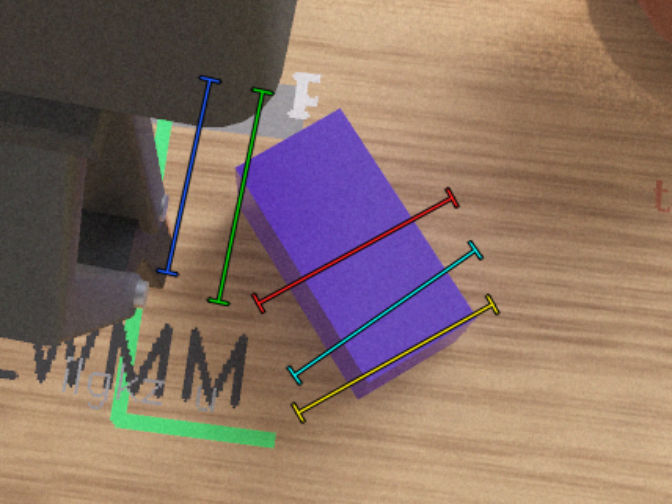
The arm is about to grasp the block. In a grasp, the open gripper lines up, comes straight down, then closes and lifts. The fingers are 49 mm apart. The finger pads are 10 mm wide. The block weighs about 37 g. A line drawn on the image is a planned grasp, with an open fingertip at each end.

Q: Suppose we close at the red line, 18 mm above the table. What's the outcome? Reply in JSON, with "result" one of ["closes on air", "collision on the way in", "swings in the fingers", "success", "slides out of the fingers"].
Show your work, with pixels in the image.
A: Open fingertips: [258, 303] and [452, 197]
Way in: clear.
The fingers overlap it by 10 mm from their tips.
Width at the pads: 25 mm
Once gripped, the pads press on it head-on.
Weight: about 37 g
Center of mass: [349, 258], 1 mm horizontally from the middle of where it's gripped
The pads can hold that.
Answer: {"result": "success"}
